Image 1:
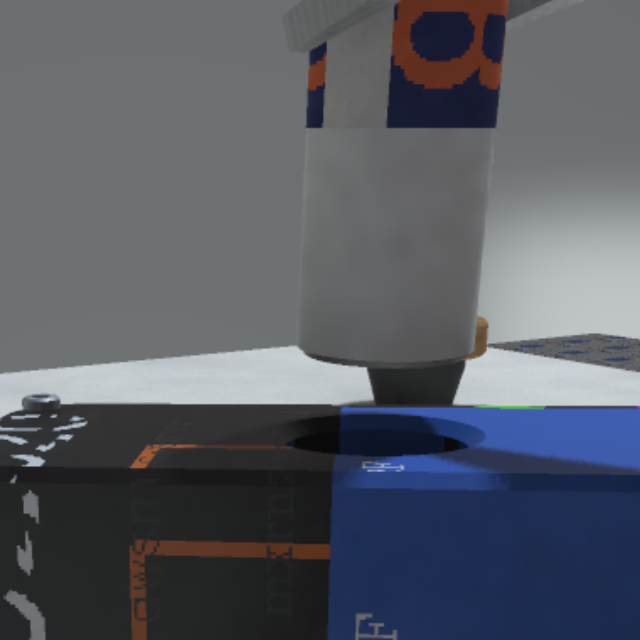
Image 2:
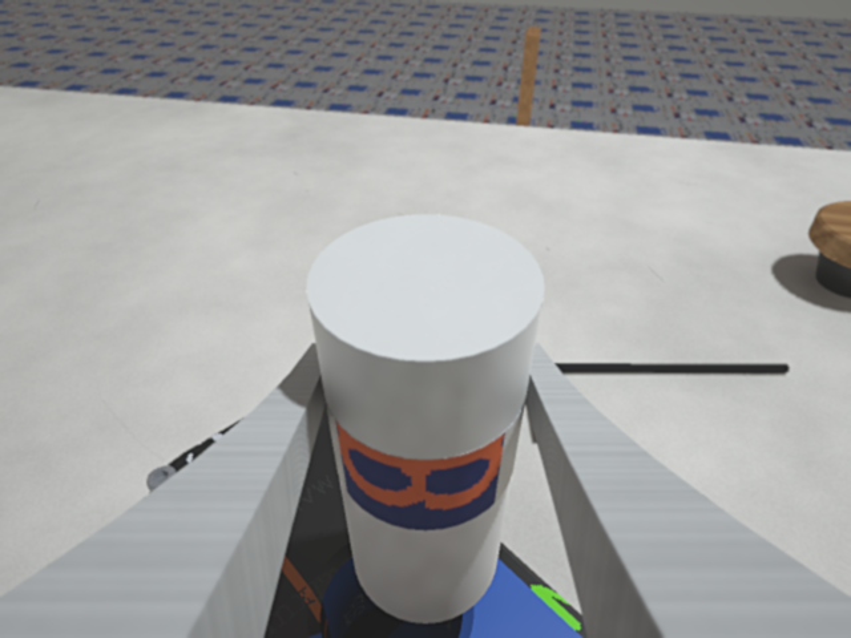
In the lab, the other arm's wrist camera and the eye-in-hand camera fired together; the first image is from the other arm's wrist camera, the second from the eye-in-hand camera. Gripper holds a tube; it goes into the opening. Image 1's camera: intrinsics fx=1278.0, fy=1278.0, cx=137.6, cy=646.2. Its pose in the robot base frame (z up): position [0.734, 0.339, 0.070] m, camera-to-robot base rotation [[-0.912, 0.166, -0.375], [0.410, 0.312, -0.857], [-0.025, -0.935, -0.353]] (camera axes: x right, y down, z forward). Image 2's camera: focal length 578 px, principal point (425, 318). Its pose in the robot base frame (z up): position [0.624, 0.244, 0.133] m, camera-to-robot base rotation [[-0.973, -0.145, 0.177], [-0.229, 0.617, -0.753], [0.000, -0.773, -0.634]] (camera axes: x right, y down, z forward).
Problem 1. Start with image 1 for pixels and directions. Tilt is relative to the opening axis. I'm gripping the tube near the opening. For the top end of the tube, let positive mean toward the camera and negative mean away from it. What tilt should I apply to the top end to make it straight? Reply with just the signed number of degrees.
-2

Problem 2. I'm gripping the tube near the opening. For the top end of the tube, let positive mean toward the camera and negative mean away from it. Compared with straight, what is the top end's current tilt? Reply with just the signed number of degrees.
2

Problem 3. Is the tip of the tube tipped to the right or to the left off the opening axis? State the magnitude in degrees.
Left, 2 degrees
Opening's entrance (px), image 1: (376, 433)

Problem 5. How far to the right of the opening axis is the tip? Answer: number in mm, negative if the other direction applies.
+0.5
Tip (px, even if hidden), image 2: (425, 550)
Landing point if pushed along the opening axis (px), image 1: (380, 423)
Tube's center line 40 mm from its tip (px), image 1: (407, 14)
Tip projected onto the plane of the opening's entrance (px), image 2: (425, 578)
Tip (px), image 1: (383, 354)
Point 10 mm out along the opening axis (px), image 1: (379, 354)
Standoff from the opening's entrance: 9.0 mm
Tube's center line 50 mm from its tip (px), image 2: (425, 315)
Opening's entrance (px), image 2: (391, 604)

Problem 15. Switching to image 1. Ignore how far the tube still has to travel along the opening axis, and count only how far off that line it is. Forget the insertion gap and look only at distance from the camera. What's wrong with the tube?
Too far from the camera.

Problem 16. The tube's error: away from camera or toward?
Away from the camera.
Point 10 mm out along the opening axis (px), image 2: (388, 574)

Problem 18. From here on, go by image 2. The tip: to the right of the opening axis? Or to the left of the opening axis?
Right

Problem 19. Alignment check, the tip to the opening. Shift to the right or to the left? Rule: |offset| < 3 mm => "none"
Left
